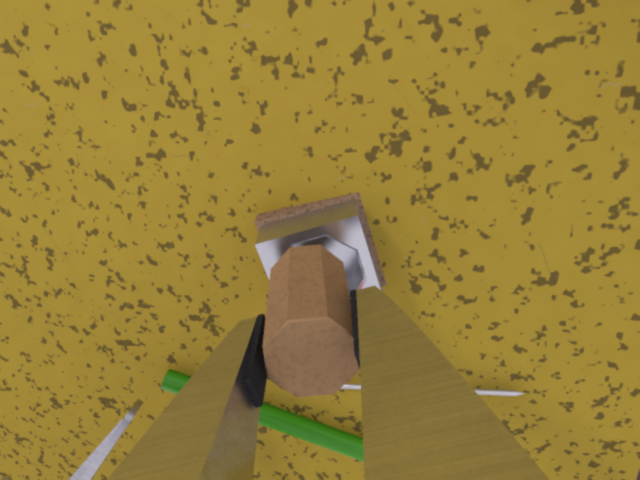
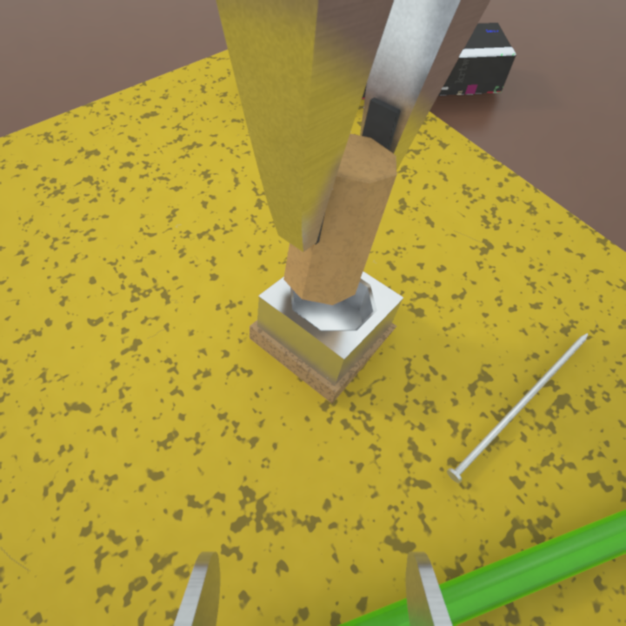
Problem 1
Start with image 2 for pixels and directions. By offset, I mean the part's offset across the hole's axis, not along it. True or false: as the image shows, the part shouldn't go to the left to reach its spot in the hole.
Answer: True
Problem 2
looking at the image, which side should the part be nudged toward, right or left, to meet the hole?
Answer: right
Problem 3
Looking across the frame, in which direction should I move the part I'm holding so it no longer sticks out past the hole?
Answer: To the right.
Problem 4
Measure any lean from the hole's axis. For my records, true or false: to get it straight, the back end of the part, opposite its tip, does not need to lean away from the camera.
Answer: True
